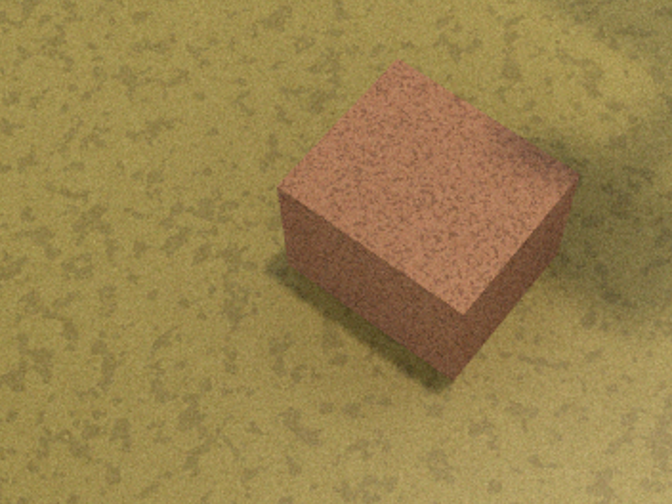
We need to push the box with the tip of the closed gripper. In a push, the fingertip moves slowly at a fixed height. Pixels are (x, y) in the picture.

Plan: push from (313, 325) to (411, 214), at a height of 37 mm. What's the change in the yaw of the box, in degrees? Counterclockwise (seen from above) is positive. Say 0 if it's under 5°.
0
